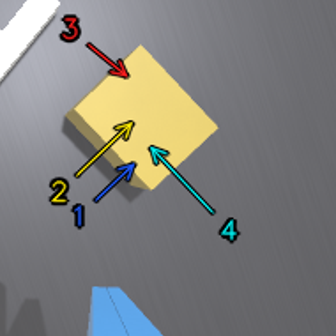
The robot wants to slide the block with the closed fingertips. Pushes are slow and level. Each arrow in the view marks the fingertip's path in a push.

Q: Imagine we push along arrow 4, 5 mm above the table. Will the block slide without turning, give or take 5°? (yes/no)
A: yes
